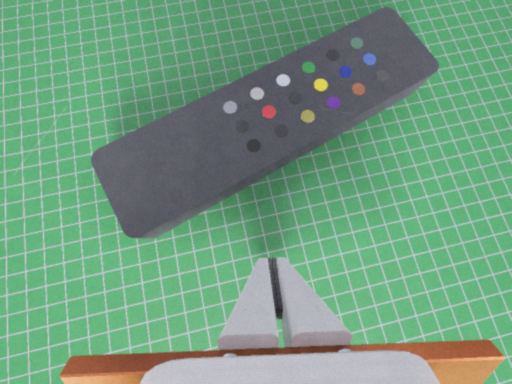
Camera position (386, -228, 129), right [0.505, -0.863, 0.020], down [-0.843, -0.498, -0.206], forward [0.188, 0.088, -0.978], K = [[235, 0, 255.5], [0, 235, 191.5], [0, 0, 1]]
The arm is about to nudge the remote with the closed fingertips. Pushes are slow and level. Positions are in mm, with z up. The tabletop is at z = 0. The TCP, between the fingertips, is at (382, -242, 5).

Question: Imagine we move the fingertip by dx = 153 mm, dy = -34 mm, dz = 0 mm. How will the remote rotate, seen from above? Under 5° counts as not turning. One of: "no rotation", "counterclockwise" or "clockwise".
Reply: no rotation

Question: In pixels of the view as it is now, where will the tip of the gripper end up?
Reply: (442, 67)

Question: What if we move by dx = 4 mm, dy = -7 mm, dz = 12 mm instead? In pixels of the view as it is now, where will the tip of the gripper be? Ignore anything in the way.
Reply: (292, 265)
